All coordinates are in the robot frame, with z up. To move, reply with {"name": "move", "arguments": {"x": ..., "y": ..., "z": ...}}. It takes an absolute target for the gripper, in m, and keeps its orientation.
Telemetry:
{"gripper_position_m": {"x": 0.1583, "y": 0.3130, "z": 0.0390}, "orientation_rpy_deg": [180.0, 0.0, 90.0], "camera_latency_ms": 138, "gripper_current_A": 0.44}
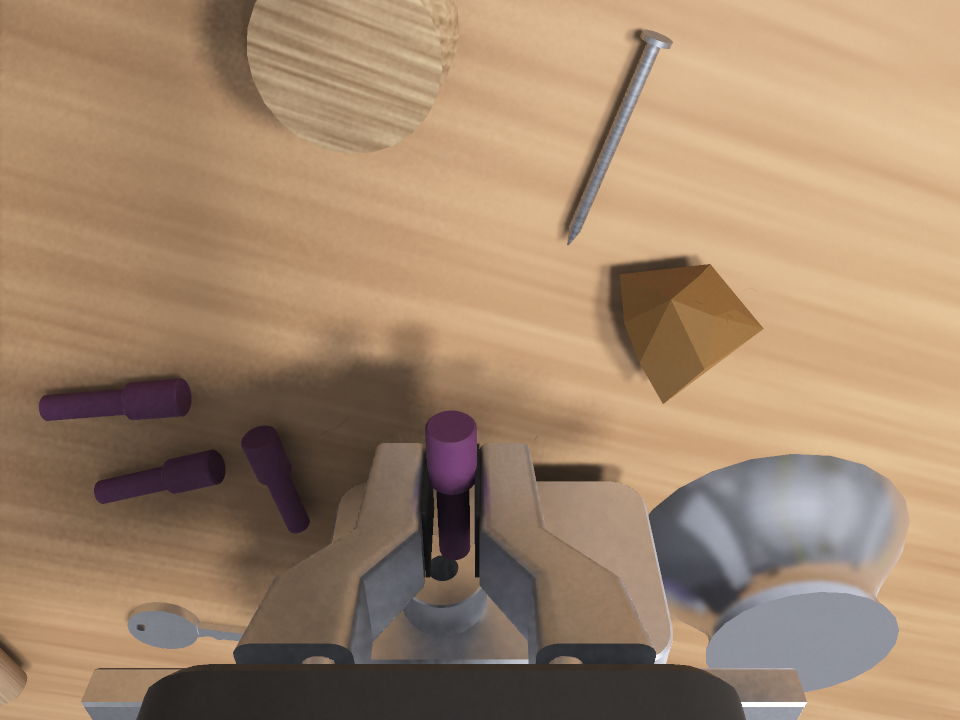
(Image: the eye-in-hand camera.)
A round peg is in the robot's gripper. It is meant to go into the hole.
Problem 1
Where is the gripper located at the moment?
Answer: {"x": 0.1583, "y": 0.3130, "z": 0.0390}
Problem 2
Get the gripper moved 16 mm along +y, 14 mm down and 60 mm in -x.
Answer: {"name": "move", "arguments": {"x": 0.0983, "y": 0.3290, "z": 0.0250}}
